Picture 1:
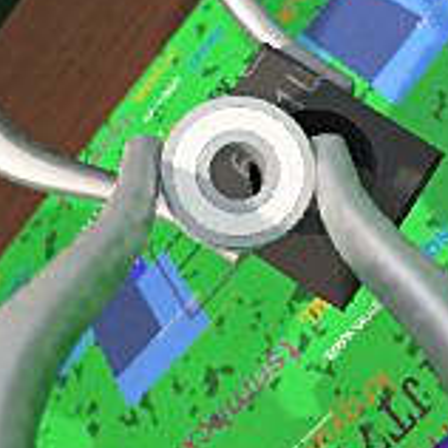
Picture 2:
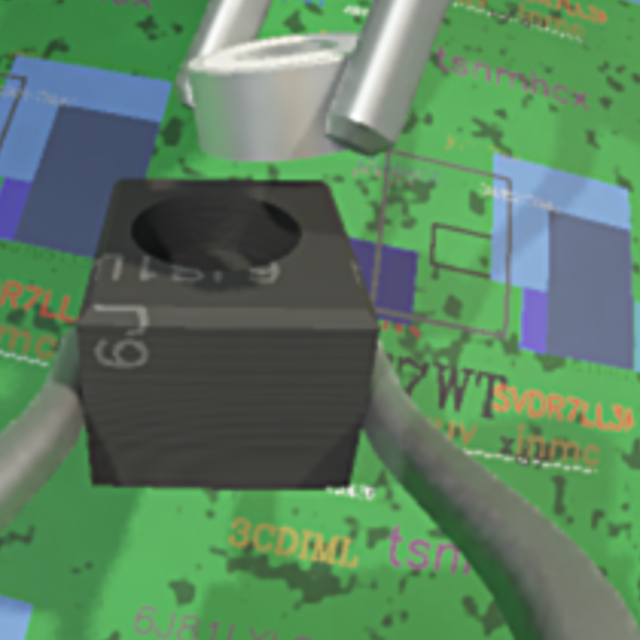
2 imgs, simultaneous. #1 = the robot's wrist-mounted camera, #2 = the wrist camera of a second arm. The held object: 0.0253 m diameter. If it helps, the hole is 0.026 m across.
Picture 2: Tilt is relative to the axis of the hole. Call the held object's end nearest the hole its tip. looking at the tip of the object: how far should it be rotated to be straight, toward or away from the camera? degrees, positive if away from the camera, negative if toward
+5°

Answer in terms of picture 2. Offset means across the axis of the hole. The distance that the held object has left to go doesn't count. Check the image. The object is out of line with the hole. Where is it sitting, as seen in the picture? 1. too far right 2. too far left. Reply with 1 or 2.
1

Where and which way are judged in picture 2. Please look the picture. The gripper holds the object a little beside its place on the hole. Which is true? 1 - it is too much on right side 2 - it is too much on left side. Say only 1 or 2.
1

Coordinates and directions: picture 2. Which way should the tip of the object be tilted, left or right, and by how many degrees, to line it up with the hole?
Left, 10 degrees

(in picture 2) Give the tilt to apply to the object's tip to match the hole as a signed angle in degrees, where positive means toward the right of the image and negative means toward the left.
-10°

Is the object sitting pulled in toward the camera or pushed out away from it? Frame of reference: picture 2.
Pulled in toward the camera, 9 mm.

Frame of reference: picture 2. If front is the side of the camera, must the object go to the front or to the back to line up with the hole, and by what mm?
To the back, 9 mm.
